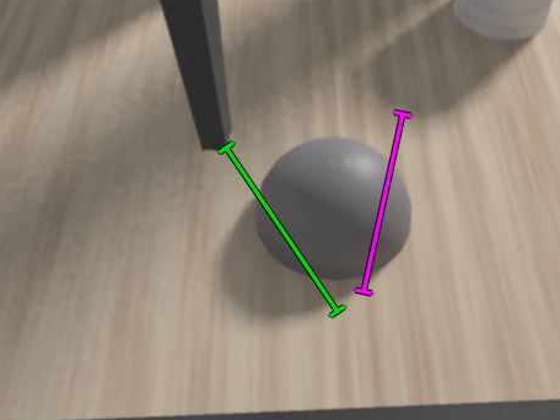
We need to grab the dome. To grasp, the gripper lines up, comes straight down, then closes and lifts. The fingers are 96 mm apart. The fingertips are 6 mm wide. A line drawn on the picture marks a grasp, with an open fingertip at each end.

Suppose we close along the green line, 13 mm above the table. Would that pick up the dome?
No
